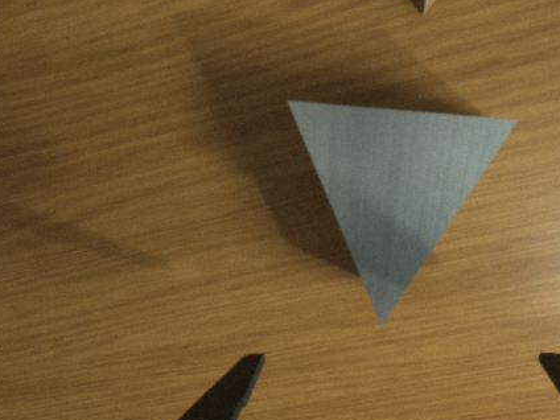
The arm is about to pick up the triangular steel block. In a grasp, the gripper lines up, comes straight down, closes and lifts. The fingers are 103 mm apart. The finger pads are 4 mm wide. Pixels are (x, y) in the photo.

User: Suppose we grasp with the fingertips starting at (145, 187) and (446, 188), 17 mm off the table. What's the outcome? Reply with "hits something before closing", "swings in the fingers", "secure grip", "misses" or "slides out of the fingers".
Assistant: hits something before closing
